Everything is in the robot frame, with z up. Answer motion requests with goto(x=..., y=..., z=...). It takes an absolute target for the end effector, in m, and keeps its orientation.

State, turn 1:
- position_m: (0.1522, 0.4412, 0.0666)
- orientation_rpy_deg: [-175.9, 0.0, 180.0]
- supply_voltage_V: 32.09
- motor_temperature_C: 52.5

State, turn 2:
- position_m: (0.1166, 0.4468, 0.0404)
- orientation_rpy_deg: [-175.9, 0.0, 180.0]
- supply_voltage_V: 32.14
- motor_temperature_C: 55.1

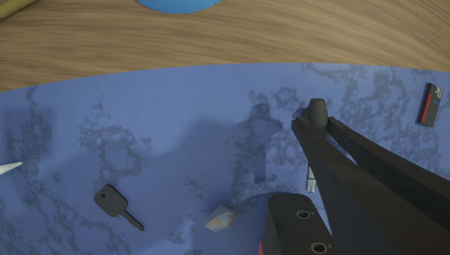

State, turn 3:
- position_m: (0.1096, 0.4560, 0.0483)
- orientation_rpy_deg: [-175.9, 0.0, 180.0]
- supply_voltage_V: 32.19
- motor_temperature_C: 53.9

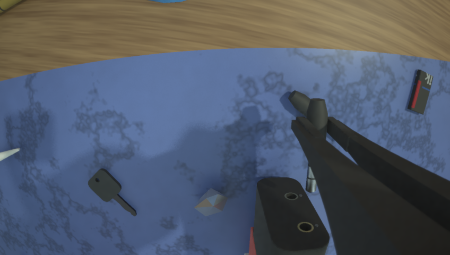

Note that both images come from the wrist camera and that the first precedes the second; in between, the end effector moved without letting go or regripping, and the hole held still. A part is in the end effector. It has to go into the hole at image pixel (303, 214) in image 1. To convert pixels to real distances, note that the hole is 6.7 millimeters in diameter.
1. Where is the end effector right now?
(0.1096, 0.4560, 0.0483)
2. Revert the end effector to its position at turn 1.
goto(x=0.1522, y=0.4412, z=0.0666)
